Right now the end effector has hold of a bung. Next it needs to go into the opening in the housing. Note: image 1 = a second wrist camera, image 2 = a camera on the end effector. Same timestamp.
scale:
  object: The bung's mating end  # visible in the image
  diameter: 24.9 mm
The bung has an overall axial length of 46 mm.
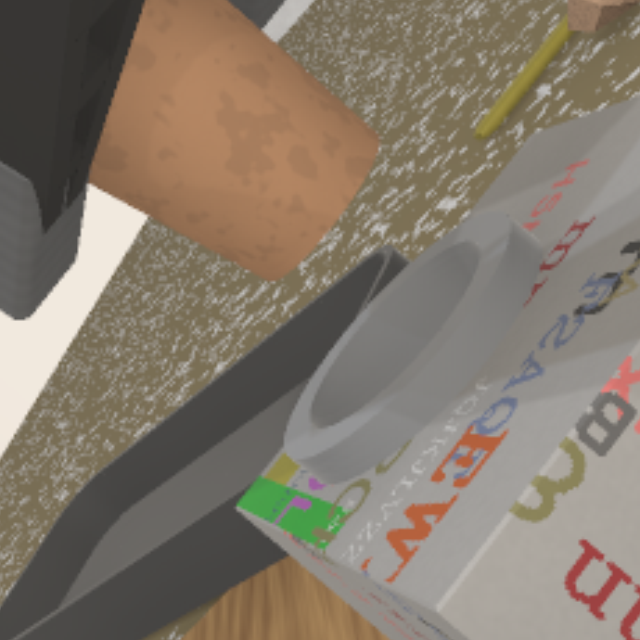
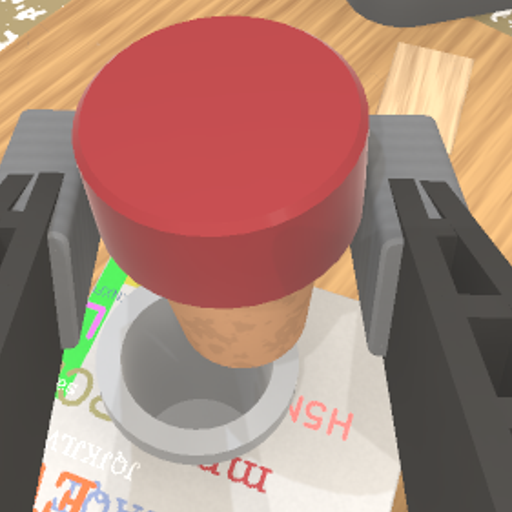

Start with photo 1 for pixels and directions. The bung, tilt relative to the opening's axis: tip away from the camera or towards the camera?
away

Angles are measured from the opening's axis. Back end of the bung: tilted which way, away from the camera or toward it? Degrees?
Toward the camera, 3°

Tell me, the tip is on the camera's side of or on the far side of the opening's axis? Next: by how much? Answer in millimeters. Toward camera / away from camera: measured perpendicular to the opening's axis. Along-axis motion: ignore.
5.0 mm to the far side

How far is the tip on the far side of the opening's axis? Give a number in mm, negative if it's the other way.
5.0

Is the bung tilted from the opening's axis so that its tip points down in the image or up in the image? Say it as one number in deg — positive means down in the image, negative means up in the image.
-4

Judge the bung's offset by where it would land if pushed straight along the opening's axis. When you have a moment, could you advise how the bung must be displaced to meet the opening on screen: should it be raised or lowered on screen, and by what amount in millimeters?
Lowered, 5.6 mm

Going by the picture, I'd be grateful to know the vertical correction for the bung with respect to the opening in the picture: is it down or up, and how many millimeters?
Down, 5.6 mm
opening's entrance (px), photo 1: (391, 333)
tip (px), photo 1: (321, 207)
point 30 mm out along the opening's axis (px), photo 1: (171, 151)
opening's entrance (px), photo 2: (197, 355)
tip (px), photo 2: (243, 310)
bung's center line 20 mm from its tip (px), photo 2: (233, 236)
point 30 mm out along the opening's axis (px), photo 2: (194, 255)
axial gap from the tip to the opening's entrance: 13.4 mm
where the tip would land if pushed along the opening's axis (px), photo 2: (241, 350)
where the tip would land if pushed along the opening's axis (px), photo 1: (418, 287)
